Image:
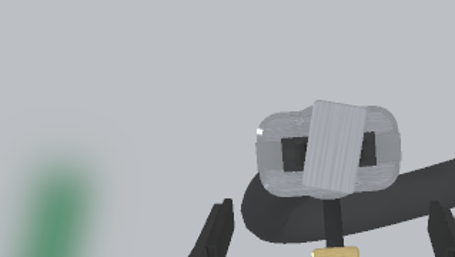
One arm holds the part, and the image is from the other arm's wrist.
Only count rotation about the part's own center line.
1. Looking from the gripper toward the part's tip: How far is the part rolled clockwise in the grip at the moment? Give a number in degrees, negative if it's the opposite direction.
-13
